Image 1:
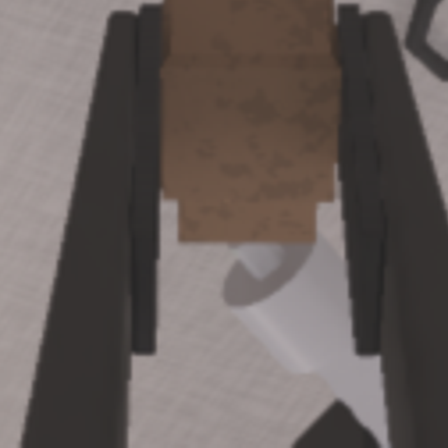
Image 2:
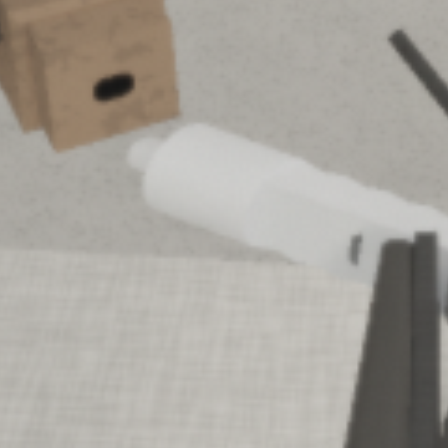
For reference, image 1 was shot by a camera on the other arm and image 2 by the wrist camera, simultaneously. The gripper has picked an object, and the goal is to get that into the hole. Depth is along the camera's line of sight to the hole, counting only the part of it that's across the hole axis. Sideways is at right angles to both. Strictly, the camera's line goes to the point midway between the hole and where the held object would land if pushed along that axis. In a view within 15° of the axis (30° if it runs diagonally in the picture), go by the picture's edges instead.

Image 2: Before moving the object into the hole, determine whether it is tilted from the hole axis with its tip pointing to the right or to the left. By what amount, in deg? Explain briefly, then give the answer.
Tip at (140, 151)
20 mm back along its center line: (309, 214)
If it were straight, that would be at (211, 270)
The difference has a component of 114.7 px to the right
At about 11.07 px/mm, that's 114.7 / 11.07 = 10.4 mm
Its rear end leans asin(10.4 / 20) = 31° that way, so its tip points to the left
Final answer: 31° left
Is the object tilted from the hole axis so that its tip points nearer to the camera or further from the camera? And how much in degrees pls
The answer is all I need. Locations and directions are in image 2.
13° nearer
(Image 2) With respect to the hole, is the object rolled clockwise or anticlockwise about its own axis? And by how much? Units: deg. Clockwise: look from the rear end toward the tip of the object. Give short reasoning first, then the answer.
Across its tip, its midline runs from (138, 163) to (141, 138)
Matched to the hole, that would run from (141, 161) to (139, 140)
So it's rolled about 19° clockwise
Final answer: 19° clockwise
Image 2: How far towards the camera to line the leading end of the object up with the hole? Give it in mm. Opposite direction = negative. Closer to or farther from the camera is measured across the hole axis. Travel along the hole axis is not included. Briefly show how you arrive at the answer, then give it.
Image 2: tip at (140, 151), hole at (113, 87)
Image 1: tip at (243, 233), hole at (245, 198)
Let g be the gap along the axis, d the offset away from image 2's camera, and s the offset to the right in image 2
s ≈ -1.0 mm
In image 2 it looks 6.7 mm out along the axis: 0.6 g + 0.8 d = 6.7
In image 1 it looks 3.5 mm out along the axis: 0.71 g - 0.67 d + 0.21 s = 3.5
Solving: g = 7.7 mm, d = 2.6 mm
Final answer: +2.6
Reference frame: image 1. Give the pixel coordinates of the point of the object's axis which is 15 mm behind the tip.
(320, 320)
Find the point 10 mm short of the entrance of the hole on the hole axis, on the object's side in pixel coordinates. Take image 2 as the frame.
(146, 140)
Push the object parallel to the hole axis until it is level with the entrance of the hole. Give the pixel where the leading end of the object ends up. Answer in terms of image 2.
(115, 110)
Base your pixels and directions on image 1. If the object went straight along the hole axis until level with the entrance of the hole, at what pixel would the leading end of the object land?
(244, 177)
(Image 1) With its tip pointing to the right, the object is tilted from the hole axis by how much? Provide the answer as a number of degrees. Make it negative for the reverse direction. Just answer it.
-34
